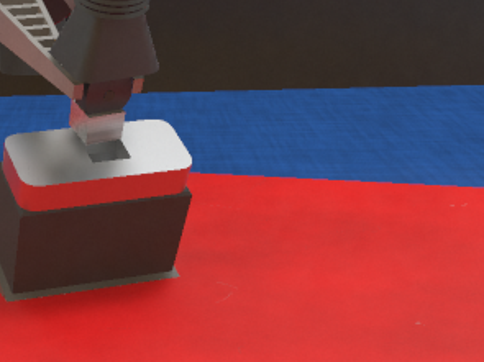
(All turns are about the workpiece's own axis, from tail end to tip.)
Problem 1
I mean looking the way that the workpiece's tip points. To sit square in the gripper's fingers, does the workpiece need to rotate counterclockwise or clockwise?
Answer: clockwise
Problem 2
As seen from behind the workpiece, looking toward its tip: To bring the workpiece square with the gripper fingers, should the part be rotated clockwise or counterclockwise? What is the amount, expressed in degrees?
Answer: clockwise, 6.3°
